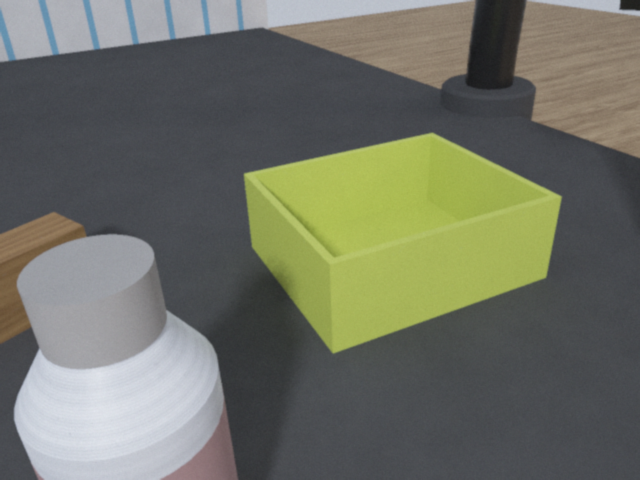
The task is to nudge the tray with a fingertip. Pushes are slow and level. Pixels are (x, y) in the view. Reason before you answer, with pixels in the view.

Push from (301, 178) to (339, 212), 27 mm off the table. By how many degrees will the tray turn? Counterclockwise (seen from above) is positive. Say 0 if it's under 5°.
Center of mass: (390, 234)
Looking along the push, its line passes 20 mm right of the center of mass.
Pushing on the right turns it counterclockwise.
Answer: 13
